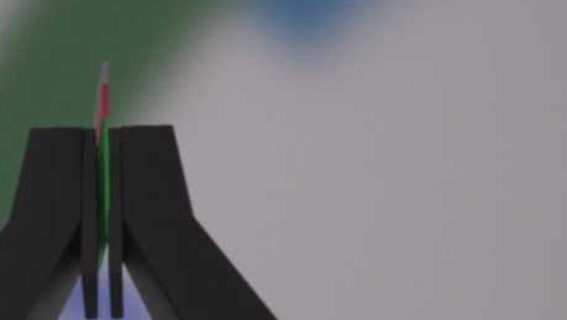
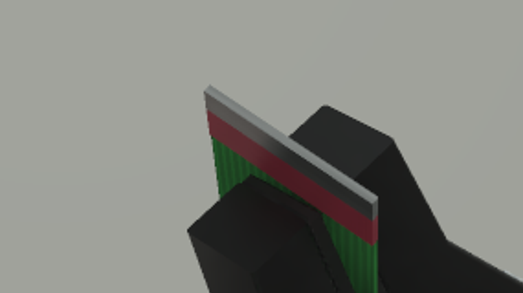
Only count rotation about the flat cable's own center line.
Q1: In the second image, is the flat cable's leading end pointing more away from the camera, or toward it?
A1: toward
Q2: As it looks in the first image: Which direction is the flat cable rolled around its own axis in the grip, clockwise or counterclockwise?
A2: clockwise
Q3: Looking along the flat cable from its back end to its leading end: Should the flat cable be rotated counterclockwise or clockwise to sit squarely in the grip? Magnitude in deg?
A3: 6° counterclockwise
